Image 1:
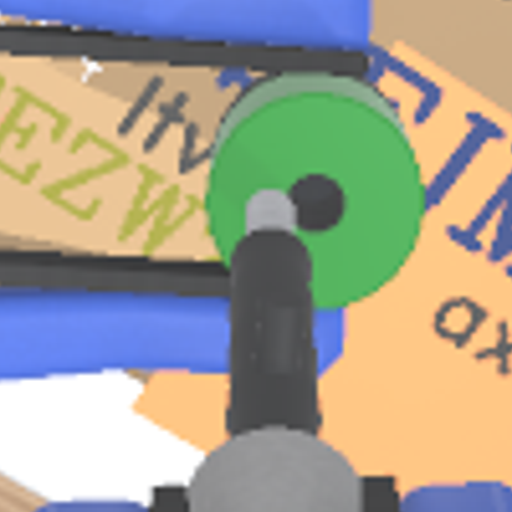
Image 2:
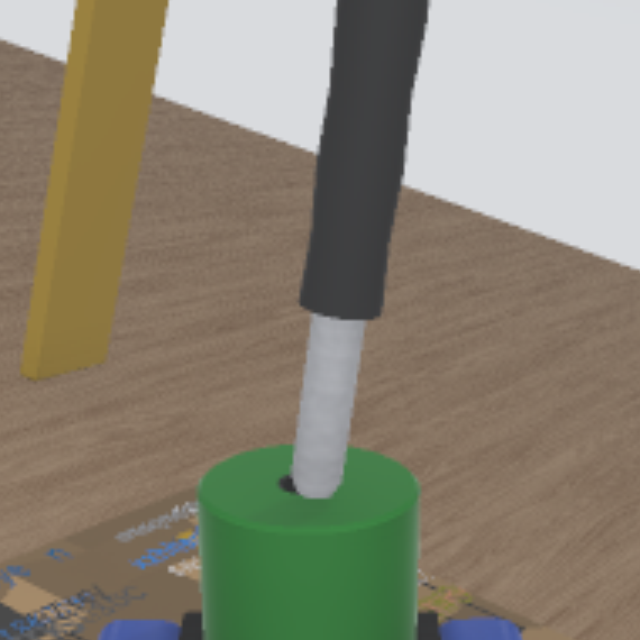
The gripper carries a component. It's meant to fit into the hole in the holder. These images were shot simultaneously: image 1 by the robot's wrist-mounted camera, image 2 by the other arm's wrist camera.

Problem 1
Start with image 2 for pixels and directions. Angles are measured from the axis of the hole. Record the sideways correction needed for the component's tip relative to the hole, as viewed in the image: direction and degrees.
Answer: Right, 8°
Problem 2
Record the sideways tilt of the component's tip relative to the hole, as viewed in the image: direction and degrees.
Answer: Left, 8°
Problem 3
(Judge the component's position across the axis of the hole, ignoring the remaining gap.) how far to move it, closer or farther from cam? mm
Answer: farther, 3.6 mm
